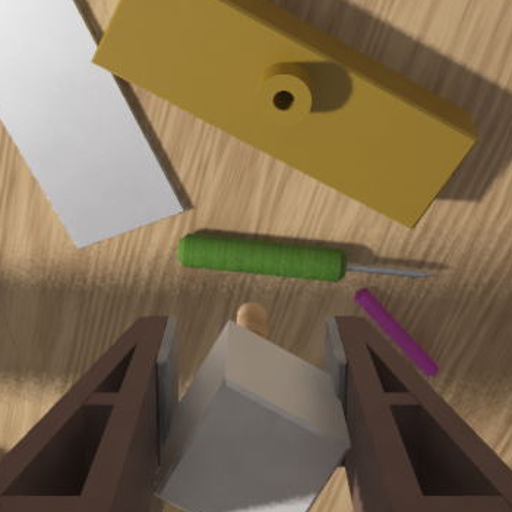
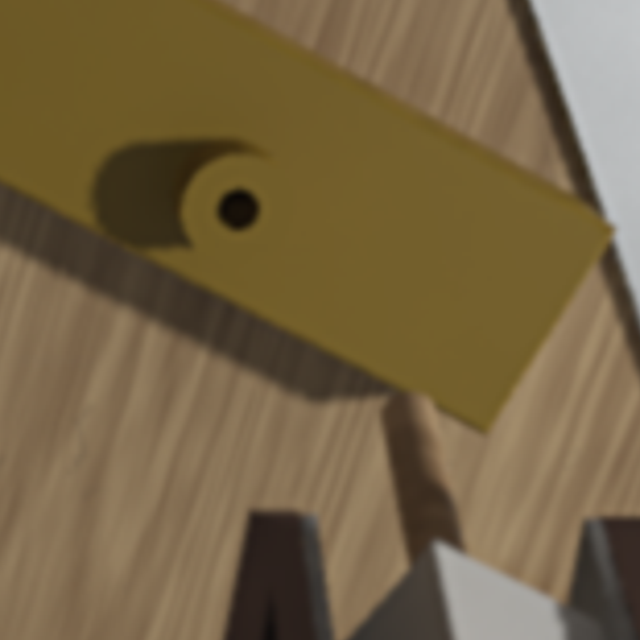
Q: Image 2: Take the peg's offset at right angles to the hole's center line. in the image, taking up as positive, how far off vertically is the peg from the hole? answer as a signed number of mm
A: +3.5 mm
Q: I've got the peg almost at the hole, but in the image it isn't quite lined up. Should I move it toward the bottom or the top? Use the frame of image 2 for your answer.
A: bottom
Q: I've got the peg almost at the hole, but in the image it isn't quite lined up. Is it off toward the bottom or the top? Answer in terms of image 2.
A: top
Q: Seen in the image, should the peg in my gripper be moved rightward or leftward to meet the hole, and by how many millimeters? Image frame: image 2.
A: Leftward, 1.0 mm
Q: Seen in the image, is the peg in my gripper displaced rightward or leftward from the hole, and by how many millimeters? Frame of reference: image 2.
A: Rightward, 1.0 mm
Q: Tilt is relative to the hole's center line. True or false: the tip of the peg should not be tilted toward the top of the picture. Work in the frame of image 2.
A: True
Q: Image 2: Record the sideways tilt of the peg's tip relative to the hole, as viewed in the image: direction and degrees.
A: Right, 5°
